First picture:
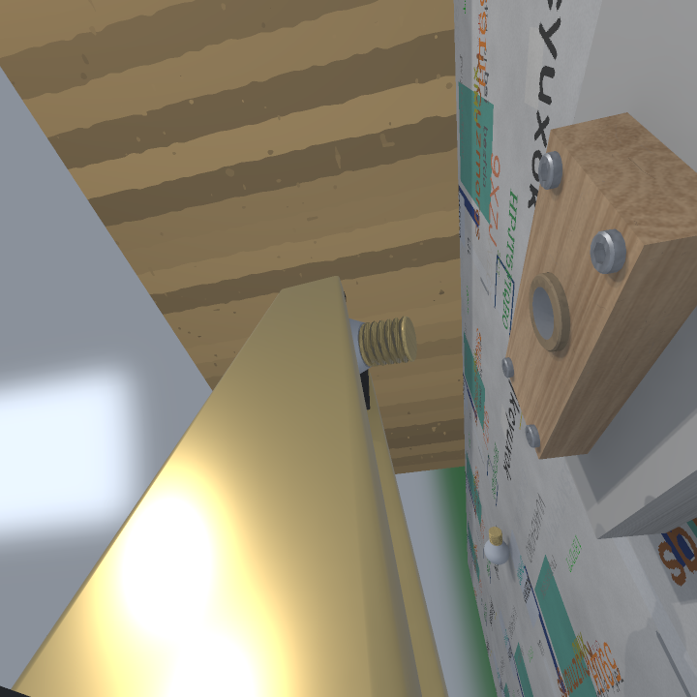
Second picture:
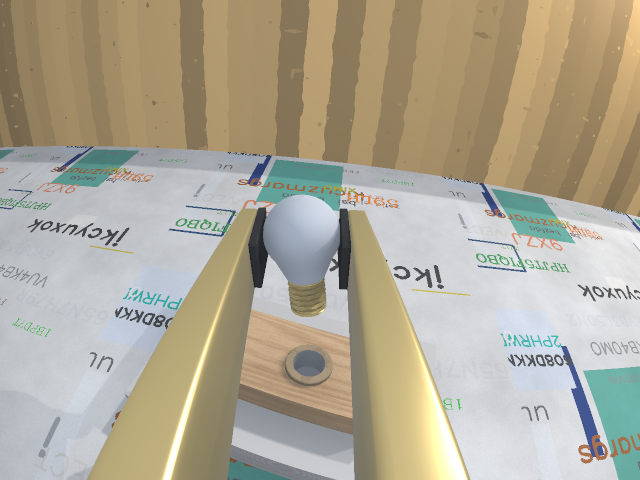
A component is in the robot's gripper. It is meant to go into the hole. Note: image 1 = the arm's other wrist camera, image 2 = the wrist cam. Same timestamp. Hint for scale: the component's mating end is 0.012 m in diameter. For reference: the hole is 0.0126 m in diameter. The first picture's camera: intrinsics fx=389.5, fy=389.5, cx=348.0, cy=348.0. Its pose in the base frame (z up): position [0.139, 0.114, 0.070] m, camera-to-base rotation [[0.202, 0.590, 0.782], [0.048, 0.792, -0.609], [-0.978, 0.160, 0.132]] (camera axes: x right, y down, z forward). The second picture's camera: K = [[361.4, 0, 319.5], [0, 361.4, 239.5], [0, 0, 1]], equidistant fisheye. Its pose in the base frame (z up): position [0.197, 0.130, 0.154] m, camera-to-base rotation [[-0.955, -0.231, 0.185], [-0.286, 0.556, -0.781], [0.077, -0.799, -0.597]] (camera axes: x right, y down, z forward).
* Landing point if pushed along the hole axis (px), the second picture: [304, 360]
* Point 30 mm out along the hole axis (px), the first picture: [415, 334]

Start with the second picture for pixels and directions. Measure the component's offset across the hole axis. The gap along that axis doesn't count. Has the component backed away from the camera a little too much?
Yes

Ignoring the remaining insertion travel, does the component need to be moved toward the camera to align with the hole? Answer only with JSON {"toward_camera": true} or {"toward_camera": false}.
{"toward_camera": true}
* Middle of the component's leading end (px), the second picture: [308, 307]
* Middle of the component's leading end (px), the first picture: [411, 338]
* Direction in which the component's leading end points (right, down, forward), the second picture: [0.06, 0.92, 0.40]
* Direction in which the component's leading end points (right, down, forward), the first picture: [0.91, -0.13, -0.39]
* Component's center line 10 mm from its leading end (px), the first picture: [373, 344]
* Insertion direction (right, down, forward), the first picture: [0.98, -0.16, -0.13]
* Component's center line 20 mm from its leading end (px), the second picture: [303, 252]

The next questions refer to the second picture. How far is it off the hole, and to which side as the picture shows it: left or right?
1.9 mm to the left

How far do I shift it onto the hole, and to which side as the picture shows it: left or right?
1.9 mm to the right
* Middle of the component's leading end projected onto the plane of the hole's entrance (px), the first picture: [540, 317]
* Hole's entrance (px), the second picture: [309, 363]
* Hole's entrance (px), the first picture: [542, 313]

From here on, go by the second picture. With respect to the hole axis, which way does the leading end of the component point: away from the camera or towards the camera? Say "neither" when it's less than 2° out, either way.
Towards

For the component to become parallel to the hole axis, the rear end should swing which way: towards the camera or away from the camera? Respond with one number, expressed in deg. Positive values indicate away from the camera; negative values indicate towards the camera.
-13
